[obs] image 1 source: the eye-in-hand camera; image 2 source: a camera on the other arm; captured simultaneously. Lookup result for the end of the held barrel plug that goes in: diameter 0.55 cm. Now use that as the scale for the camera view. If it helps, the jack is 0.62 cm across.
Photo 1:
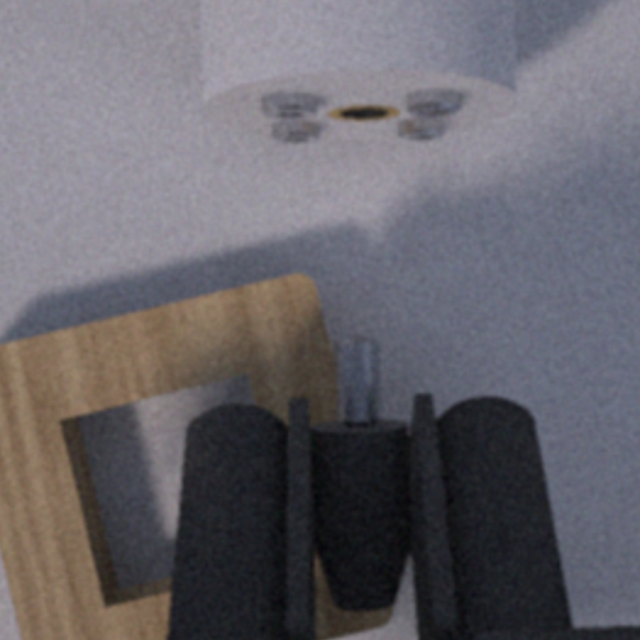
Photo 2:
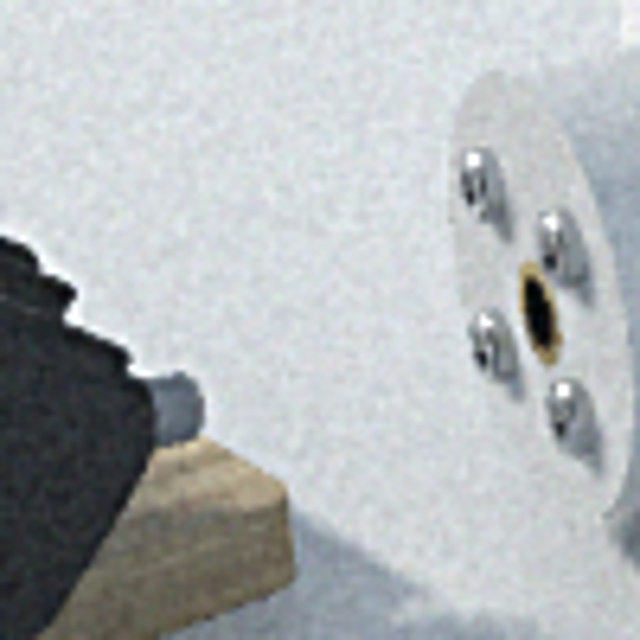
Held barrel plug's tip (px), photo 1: (357, 336)
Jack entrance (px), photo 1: (364, 113)
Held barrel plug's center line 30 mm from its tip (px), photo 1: (364, 580)
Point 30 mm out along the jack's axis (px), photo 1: (370, 359)
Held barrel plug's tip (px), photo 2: (198, 403)
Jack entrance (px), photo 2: (539, 313)
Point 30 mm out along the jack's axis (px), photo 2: (165, 401)
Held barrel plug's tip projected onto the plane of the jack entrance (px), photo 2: (533, 323)
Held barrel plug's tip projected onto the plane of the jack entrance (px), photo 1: (351, 116)
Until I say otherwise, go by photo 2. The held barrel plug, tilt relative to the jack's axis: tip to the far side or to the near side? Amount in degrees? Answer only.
0 degrees
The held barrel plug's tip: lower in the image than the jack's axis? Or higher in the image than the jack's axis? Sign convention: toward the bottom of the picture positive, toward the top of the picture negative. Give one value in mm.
0.7
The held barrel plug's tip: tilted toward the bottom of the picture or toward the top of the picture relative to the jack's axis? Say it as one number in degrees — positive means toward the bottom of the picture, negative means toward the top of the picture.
0
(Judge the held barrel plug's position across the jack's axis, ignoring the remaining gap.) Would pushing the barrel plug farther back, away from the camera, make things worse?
Yes
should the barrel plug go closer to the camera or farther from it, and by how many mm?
closer to the camera, 2.0 mm
